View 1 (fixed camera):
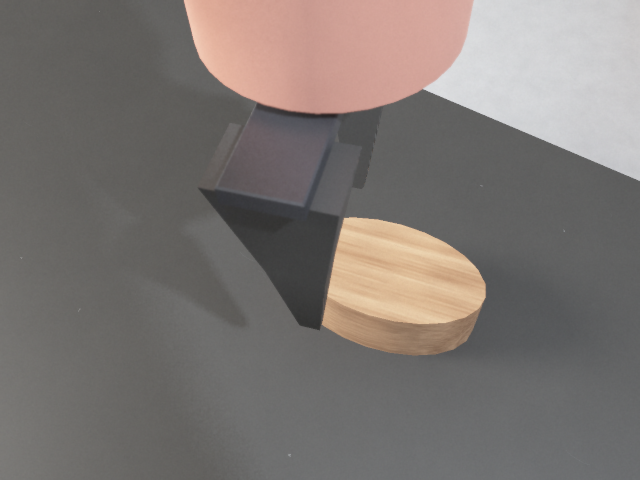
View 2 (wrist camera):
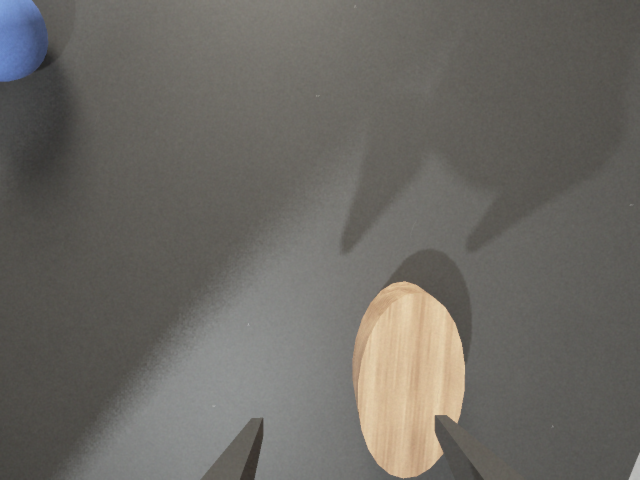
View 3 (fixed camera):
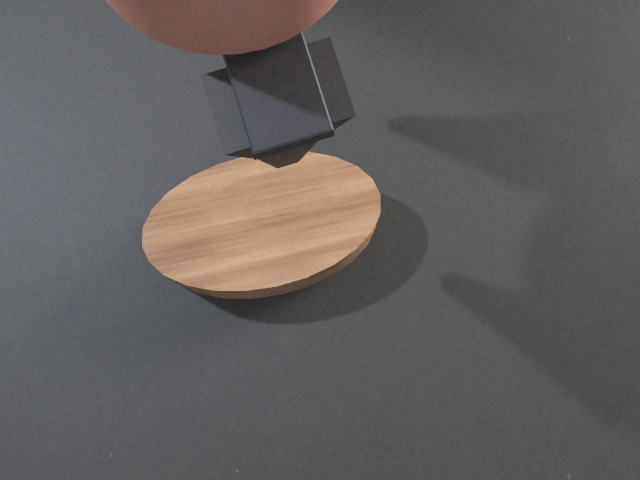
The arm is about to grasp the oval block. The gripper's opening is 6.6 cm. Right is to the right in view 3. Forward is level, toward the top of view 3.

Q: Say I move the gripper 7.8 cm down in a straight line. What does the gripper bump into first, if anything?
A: The oval block
